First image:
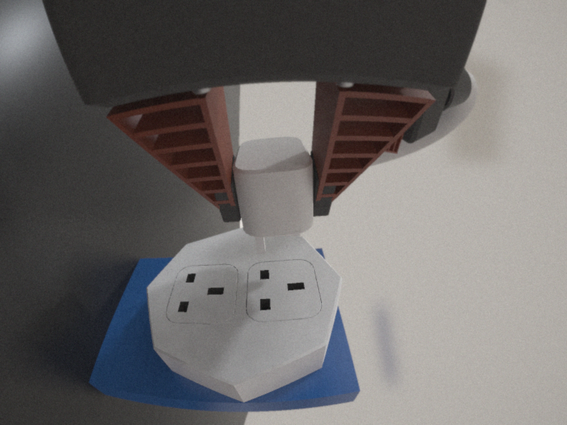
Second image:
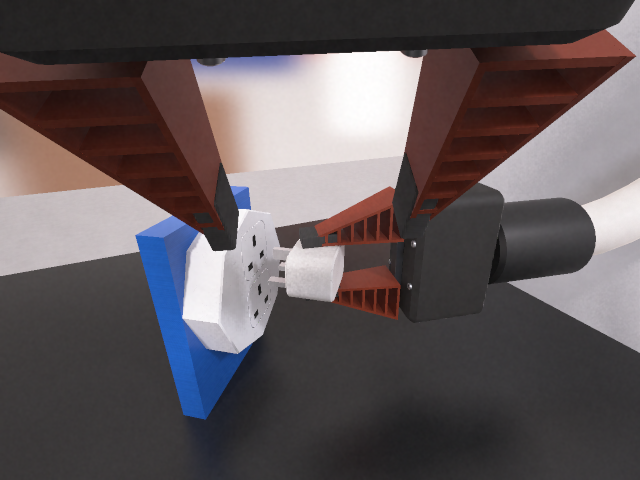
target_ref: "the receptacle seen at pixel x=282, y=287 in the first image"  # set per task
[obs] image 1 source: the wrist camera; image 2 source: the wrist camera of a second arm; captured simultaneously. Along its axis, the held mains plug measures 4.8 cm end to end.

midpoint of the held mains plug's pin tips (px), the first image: [278, 236]
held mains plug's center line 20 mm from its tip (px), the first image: [276, 204]
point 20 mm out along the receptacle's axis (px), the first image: [280, 260]
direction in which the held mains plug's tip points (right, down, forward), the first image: [0.06, 0.84, 0.54]
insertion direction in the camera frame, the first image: [0.04, 0.84, 0.54]
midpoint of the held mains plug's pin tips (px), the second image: [274, 261]
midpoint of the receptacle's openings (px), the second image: [255, 249]
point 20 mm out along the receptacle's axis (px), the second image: [279, 251]
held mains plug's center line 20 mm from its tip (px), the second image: [300, 265]
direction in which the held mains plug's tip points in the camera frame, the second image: [-0.98, -0.10, 0.19]
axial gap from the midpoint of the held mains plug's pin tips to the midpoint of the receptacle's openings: 22 mm
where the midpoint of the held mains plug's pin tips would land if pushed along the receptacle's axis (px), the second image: [245, 259]
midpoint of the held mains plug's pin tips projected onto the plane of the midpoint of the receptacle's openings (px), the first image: [280, 265]
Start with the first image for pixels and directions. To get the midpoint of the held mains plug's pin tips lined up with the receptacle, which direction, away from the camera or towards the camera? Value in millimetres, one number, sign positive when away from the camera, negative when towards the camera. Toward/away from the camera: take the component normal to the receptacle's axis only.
-17
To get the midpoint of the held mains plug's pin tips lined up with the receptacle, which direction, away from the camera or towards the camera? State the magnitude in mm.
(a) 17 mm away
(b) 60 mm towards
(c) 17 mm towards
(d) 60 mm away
c
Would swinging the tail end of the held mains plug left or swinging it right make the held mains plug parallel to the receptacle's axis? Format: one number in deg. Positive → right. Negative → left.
1
